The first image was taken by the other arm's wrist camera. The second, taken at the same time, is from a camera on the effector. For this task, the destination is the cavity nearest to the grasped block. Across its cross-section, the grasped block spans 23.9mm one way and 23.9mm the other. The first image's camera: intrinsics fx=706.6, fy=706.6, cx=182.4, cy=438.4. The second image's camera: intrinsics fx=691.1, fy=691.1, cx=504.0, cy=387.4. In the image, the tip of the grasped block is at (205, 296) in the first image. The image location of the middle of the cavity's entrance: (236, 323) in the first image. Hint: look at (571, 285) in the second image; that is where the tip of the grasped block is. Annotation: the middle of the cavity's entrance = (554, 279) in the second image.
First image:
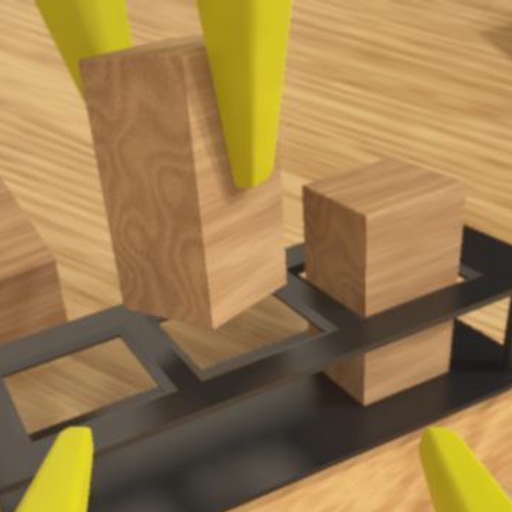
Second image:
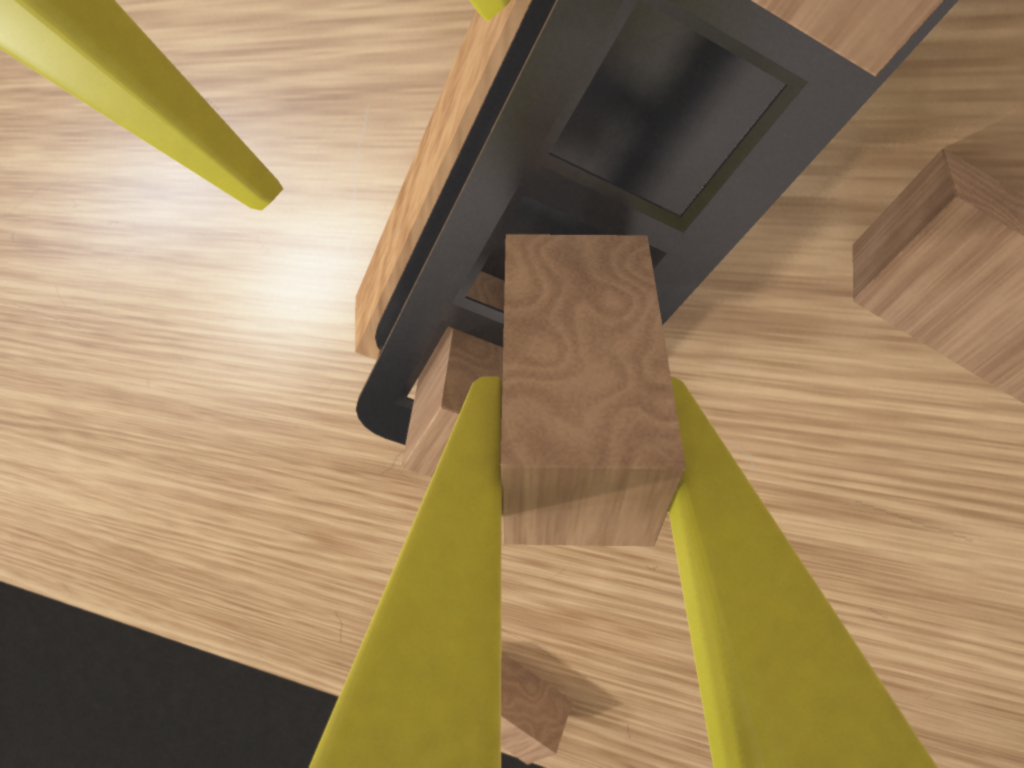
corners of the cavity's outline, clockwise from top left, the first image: (155, 318), (261, 281), (326, 328), (207, 373)
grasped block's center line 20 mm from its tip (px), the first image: (193, 198)
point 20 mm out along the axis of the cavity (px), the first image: (226, 234)
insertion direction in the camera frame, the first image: [0.15, 0.77, 0.62]
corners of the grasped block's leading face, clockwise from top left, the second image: (505, 233), (647, 234), (627, 329), (506, 328)
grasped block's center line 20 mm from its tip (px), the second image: (576, 370)
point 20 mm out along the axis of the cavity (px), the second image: (553, 350)
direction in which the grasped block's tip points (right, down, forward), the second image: [0.02, -0.79, 0.61]
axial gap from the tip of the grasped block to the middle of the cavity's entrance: 8.5 mm
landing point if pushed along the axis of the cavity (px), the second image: (570, 256)
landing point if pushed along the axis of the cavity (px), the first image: (210, 332)
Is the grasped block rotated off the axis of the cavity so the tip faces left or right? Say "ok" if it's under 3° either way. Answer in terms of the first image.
ok
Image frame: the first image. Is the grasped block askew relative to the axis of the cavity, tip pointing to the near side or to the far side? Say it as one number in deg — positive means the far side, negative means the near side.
-5
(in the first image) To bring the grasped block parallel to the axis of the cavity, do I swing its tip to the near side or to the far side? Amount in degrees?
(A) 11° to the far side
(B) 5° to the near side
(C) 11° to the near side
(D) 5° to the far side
D
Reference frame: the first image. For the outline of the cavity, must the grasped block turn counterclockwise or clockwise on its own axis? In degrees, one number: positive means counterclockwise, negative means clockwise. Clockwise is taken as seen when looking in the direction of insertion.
-26
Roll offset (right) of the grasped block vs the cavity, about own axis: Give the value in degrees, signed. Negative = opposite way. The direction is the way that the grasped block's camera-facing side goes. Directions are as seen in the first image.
26
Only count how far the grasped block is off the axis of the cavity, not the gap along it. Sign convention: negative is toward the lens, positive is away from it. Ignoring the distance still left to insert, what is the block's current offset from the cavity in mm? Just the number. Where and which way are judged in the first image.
-2.4
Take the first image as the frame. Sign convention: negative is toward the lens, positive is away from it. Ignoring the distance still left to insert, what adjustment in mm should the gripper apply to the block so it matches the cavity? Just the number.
2.4
